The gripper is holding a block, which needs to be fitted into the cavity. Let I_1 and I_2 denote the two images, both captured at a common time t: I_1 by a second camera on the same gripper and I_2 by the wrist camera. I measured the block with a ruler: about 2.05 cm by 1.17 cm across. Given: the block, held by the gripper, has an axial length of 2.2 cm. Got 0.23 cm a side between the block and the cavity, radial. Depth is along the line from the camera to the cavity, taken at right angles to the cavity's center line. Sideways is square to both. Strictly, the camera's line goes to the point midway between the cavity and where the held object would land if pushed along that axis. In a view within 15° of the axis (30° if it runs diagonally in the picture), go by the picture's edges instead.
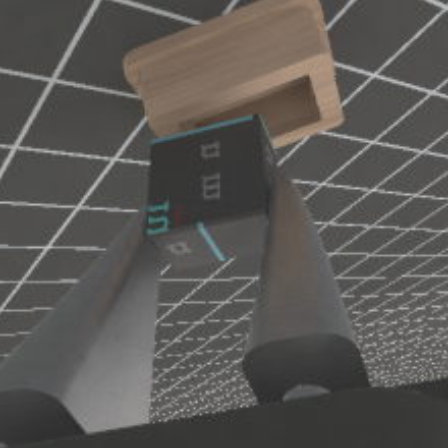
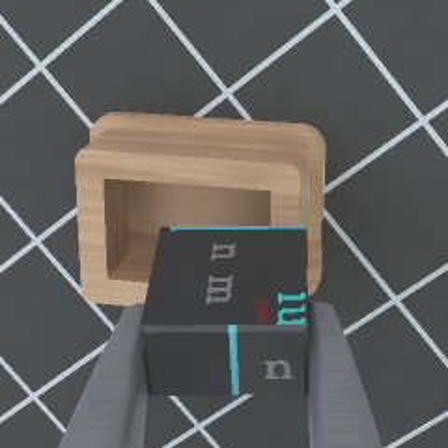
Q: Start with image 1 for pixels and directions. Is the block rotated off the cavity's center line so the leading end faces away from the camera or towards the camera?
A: Away
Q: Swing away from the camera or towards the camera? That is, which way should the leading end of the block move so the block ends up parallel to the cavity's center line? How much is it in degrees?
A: Towards, 11.8°
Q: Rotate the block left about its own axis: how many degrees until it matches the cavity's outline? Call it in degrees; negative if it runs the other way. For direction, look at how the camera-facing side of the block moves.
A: -0.8
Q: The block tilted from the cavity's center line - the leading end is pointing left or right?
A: Right
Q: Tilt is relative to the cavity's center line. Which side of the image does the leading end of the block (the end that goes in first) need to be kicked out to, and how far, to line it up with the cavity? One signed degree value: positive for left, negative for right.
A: 10.4°
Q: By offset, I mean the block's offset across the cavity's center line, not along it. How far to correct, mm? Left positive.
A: -8.0 mm
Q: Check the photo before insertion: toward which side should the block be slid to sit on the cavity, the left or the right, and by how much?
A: The right, 8.0 mm
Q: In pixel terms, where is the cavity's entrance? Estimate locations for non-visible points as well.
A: [253, 121]
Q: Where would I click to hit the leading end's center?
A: [215, 145]
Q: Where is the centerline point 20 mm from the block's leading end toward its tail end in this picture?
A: [217, 235]
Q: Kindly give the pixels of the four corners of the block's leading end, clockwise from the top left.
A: [155, 139], [257, 114], [273, 151], [177, 174]
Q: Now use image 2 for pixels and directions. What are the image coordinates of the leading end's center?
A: [235, 256]
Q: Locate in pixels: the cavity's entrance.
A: [186, 236]
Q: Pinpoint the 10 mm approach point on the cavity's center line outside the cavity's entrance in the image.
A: [167, 264]
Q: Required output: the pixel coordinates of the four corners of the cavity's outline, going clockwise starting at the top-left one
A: [103, 178], [270, 190], [269, 293], [107, 279]
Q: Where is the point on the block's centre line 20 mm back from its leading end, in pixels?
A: [227, 354]
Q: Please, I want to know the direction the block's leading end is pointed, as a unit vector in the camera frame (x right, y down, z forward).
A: [-0.01, -0.50, 0.87]
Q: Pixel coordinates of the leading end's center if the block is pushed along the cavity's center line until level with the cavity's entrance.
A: [239, 249]
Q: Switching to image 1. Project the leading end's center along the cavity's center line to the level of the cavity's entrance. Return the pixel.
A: [212, 133]
